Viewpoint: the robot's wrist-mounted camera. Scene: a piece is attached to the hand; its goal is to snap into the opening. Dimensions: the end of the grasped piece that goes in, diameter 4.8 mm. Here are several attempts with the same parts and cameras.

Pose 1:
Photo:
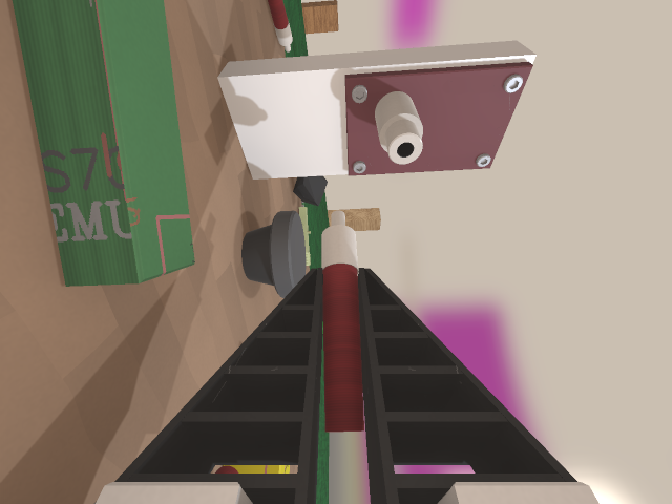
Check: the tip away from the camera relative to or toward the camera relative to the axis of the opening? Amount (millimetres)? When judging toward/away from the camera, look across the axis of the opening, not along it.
Away, 10.0 mm

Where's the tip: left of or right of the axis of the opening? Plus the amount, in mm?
Left, 25.9 mm

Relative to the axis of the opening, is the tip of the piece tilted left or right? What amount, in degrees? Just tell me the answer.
0°

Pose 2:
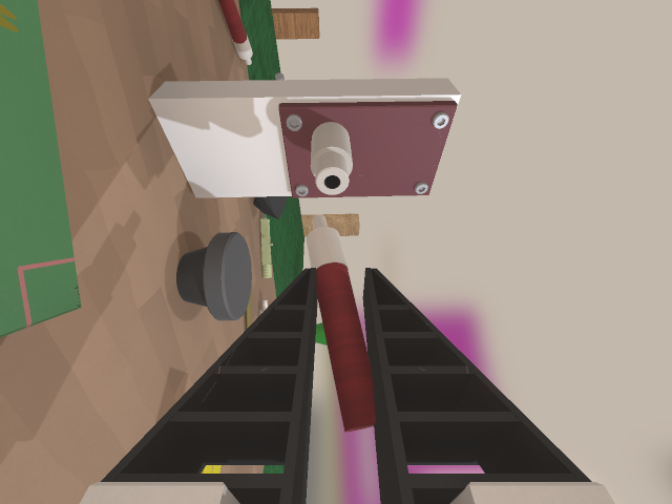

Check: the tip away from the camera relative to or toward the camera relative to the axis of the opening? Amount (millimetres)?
Away, 8.8 mm

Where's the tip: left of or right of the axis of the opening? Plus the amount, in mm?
Left, 5.0 mm

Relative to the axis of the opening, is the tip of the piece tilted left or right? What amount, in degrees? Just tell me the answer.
Left, 9°

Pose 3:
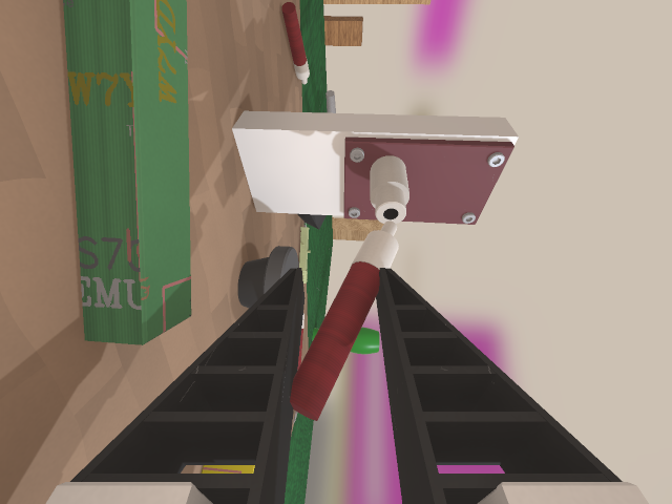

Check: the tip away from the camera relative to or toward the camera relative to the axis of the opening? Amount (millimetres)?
Toward, 3.5 mm

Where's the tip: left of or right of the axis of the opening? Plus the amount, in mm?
Left, 0.3 mm

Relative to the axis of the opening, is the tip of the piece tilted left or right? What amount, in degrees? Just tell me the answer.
Right, 20°

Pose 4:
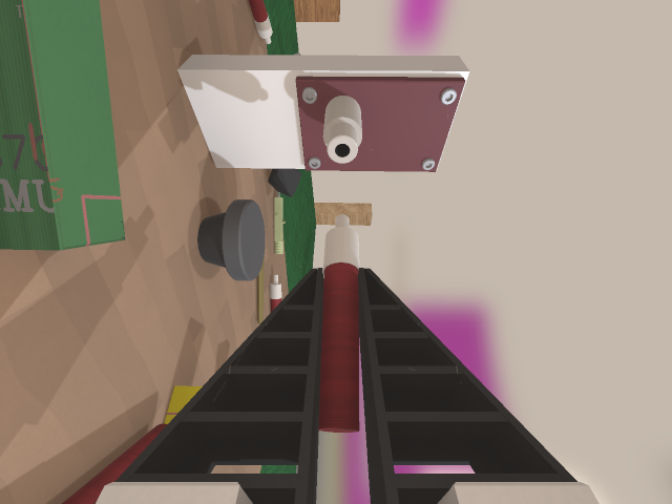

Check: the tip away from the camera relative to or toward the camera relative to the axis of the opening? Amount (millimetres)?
Away, 11.1 mm

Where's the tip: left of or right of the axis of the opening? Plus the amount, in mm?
Right, 0.4 mm

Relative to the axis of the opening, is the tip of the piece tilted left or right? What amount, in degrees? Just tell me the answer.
0°

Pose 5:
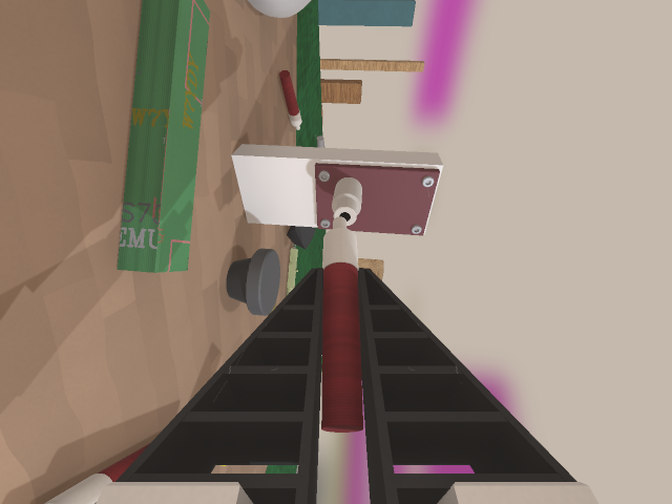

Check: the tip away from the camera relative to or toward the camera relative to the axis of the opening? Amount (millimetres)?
Toward, 22.3 mm

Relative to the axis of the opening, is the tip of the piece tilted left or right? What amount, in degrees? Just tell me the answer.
Left, 7°

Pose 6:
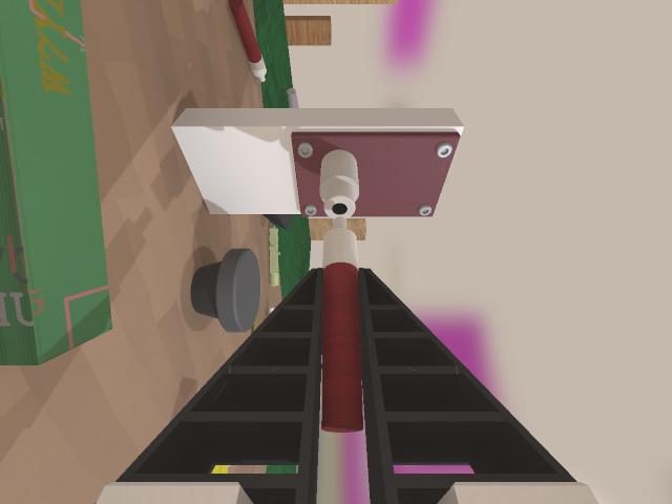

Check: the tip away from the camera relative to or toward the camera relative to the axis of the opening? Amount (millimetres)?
0.0 mm

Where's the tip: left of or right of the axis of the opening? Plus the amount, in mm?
0.0 mm

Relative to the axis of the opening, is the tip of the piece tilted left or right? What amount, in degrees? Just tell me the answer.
0°

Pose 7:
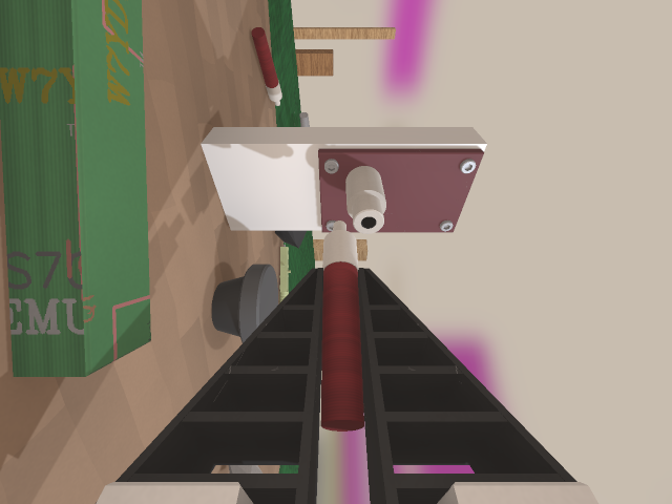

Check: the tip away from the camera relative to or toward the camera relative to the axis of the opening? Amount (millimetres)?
Toward, 2.3 mm

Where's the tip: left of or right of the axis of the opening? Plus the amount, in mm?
Left, 10.7 mm

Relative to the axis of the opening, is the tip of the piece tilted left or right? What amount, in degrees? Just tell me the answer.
0°

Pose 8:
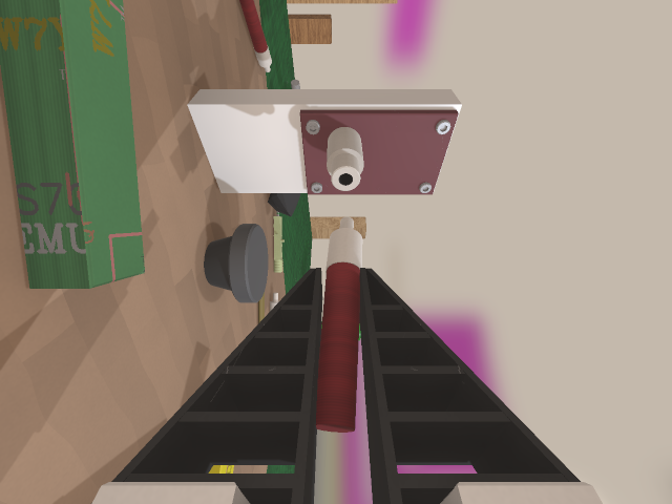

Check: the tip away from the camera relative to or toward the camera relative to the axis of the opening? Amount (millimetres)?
Away, 2.7 mm

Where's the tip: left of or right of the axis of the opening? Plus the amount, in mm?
Left, 0.1 mm

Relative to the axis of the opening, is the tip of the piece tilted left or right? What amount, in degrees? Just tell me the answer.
Right, 4°
